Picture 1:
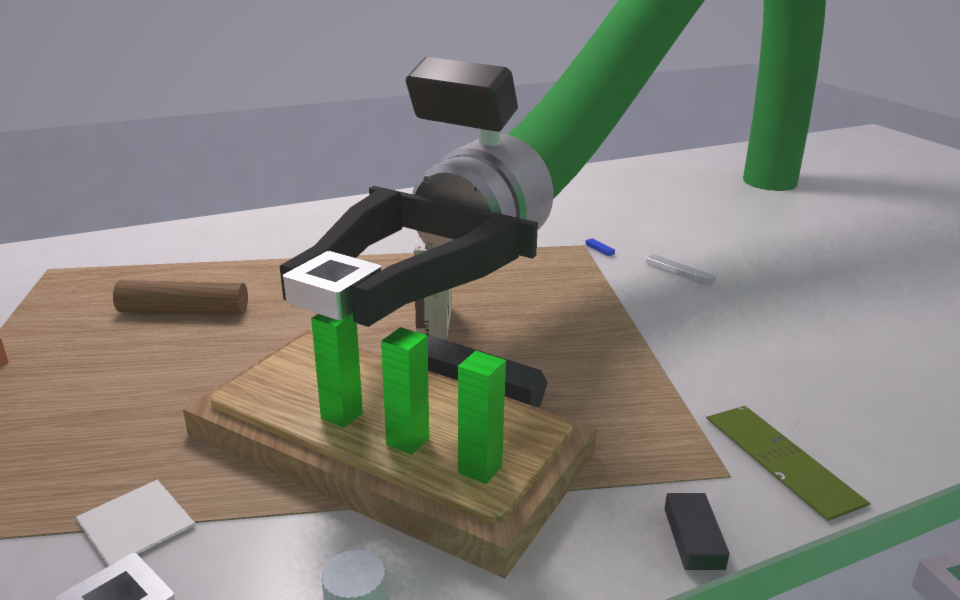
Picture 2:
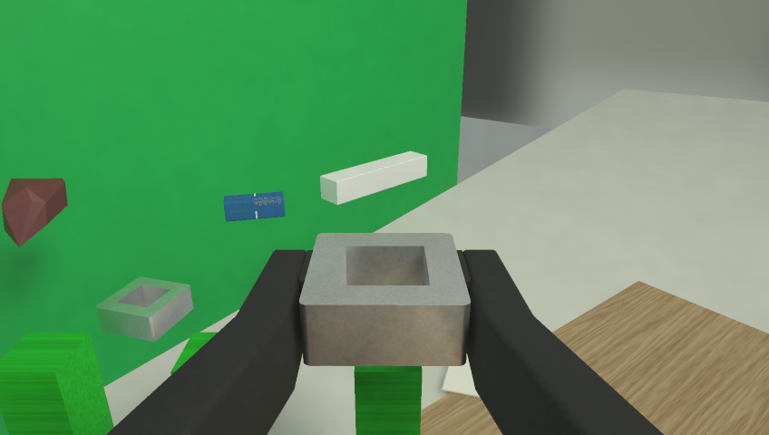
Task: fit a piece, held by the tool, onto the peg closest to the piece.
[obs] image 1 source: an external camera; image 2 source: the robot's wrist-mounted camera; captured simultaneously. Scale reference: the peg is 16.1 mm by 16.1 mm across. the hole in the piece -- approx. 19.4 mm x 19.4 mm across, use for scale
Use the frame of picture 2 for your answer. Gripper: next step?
It's lined up and straight, so slide it straight on.
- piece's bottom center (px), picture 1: x=335, y=298
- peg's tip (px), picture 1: x=333, y=315
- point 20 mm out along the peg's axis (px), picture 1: x=330, y=280
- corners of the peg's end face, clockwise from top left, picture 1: x=311, y=318, x=331, y=305, x=356, y=313, x=336, y=326
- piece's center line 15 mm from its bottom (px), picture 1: x=332, y=271
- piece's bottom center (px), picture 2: x=384, y=320
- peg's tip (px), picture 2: x=388, y=351
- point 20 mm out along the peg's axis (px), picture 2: x=388, y=281
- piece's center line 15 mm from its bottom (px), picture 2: x=384, y=265
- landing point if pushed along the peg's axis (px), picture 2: x=384, y=353
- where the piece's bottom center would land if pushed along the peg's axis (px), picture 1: x=336, y=315
